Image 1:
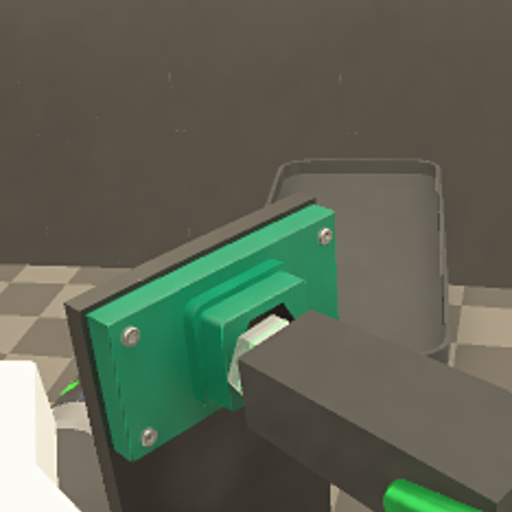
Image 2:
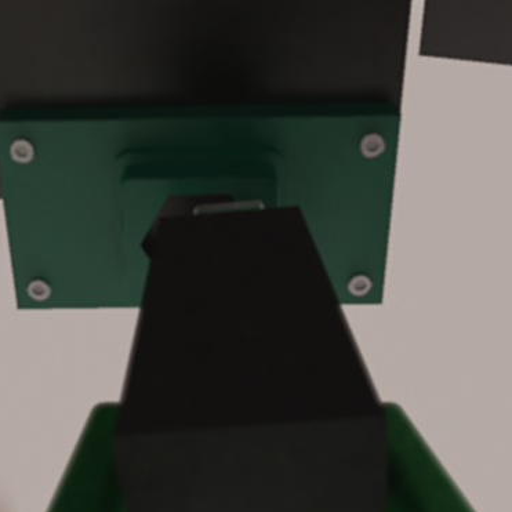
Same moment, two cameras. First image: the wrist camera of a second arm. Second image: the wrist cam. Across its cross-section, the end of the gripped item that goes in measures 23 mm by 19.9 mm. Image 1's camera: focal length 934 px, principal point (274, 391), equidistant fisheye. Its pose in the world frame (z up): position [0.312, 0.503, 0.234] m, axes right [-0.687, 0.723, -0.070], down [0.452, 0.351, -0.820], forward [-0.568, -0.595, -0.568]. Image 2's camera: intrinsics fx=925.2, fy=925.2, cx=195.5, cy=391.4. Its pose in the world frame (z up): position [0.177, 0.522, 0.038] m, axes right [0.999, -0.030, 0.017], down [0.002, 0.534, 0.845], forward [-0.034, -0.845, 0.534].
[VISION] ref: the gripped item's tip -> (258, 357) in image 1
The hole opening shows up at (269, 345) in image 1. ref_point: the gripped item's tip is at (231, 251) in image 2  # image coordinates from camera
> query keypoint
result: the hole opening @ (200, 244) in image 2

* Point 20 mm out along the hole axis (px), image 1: (327, 373)
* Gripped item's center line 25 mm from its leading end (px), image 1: (333, 396)
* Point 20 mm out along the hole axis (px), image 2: (200, 290)
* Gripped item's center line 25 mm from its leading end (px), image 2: (236, 308)
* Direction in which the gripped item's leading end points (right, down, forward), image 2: [0.00, -0.51, 0.86]
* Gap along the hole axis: 2.4 mm
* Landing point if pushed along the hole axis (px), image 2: (231, 246)
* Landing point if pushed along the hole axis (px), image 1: (252, 354)
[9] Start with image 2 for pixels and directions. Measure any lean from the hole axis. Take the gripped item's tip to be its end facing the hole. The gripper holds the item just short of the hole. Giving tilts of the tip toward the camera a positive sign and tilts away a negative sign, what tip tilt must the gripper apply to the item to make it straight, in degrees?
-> +2°
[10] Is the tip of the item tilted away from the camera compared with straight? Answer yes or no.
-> yes
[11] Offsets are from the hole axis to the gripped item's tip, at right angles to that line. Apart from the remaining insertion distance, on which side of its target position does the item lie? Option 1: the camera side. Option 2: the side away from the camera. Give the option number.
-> 2
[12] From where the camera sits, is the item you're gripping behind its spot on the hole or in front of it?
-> Behind
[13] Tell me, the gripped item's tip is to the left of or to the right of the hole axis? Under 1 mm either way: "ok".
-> Right
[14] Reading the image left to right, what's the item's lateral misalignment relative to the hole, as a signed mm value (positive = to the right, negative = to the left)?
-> +5.9 mm
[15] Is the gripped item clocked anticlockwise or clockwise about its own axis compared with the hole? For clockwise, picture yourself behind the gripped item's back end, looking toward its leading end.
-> Anticlockwise
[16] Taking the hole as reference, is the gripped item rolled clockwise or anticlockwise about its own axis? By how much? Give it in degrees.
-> Anticlockwise, 4 degrees
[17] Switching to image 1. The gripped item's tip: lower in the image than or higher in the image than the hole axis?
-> Lower
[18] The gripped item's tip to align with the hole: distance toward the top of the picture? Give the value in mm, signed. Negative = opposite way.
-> 3.8
